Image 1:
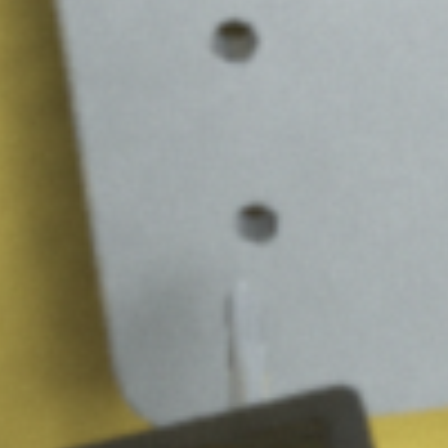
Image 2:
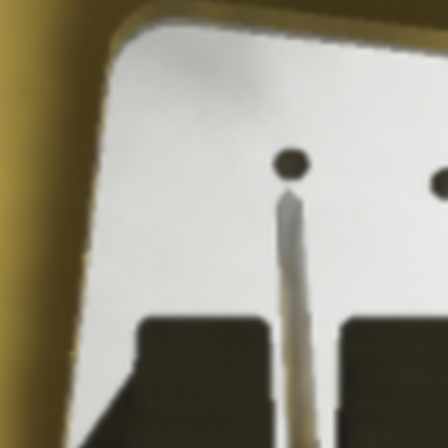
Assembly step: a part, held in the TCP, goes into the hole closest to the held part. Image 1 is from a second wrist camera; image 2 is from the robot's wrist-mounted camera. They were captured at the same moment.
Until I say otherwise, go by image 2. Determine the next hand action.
Shift the part 1 mm to the far side. Then slide it straight in.
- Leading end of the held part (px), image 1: (241, 282)
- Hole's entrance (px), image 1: (256, 225)
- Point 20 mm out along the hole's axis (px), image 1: (267, 378)
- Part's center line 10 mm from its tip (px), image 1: (246, 360)
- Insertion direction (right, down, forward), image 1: [0.00, -0.53, 0.85]
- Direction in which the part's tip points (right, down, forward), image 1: [0.00, -0.53, 0.85]
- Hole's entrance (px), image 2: (291, 164)
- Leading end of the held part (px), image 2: (288, 188)
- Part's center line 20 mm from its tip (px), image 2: (296, 329)
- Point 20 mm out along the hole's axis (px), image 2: (300, 296)
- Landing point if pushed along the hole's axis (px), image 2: (285, 149)
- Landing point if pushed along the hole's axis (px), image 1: (238, 236)

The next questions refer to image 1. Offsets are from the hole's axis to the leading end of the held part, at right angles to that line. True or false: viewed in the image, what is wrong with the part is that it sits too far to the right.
False

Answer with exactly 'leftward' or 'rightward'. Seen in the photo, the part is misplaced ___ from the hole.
leftward
